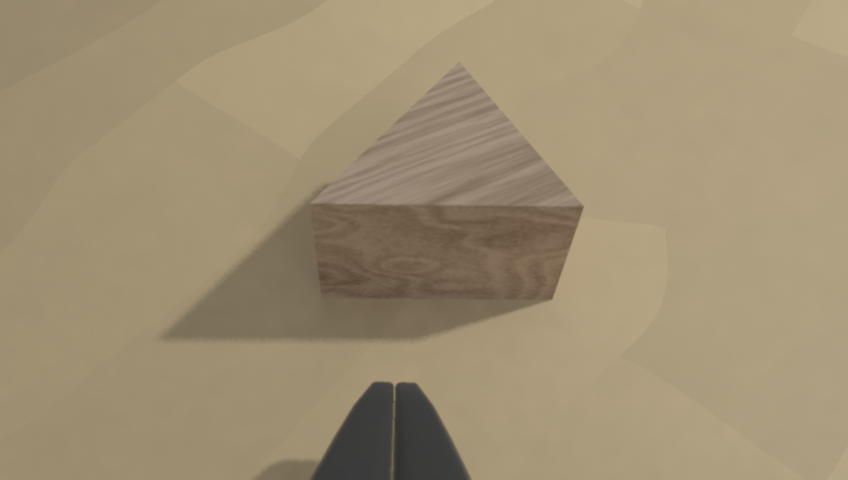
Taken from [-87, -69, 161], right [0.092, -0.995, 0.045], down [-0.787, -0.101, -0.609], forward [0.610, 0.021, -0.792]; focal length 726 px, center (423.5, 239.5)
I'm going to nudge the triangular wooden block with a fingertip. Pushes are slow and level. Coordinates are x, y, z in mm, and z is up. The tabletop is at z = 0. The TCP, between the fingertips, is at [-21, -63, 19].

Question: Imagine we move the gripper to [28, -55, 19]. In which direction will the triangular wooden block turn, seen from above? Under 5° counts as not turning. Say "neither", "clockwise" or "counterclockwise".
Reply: clockwise
